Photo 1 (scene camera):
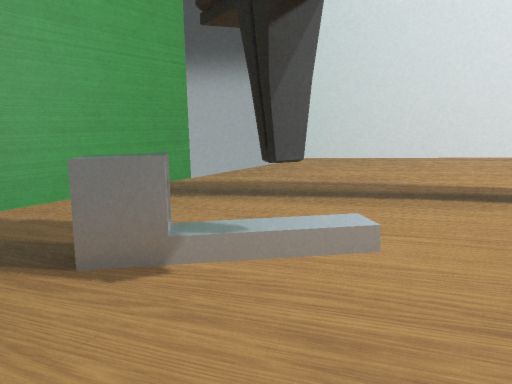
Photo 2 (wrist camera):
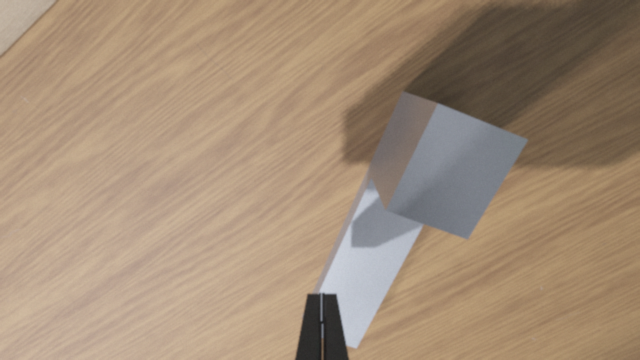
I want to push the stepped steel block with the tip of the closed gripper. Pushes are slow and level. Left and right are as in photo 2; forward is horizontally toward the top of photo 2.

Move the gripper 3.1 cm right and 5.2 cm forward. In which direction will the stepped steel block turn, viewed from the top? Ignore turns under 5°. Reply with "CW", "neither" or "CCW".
CW
